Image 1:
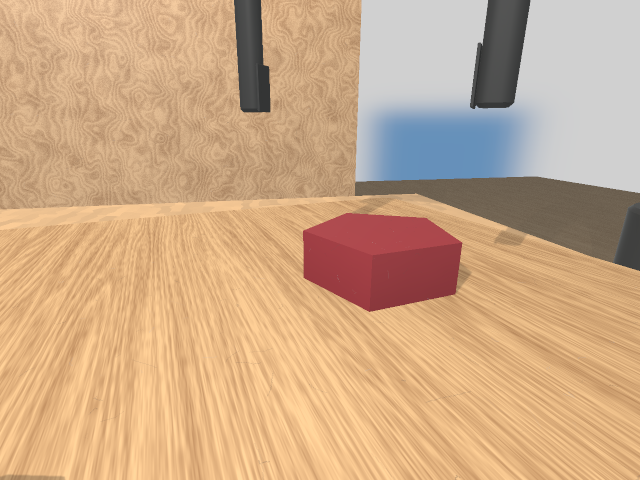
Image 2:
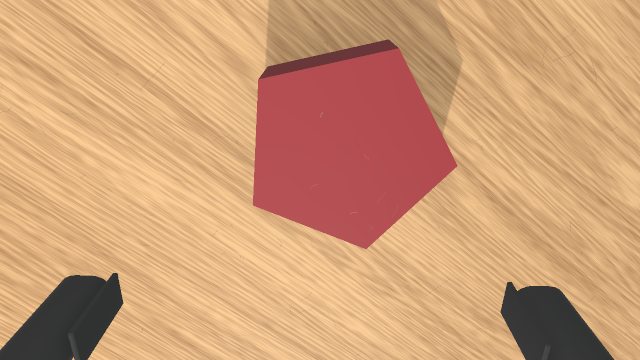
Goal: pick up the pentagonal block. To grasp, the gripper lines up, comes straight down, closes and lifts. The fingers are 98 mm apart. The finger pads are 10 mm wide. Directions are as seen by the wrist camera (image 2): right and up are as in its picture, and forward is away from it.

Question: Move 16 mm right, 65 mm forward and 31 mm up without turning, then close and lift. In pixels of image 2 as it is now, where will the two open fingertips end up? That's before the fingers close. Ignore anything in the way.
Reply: (232, 170) and (476, 176)

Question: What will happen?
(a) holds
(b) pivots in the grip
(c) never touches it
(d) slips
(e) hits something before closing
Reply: a

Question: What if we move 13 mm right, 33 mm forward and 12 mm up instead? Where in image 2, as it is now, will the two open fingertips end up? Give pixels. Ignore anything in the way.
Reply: (203, 227) and (500, 234)

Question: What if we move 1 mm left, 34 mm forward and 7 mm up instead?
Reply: (164, 241) and (459, 248)
